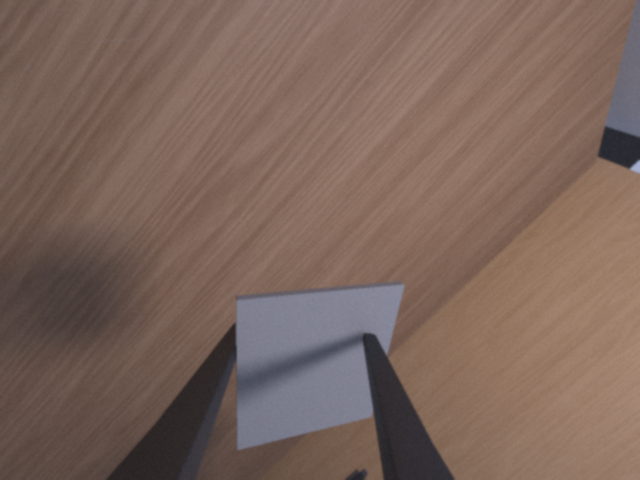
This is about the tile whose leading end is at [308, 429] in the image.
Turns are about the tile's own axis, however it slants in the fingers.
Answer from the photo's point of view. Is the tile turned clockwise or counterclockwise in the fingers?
Counterclockwise
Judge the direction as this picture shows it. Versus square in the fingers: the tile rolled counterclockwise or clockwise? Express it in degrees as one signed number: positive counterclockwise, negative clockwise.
+19
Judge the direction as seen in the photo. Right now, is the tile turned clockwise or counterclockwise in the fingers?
Counterclockwise
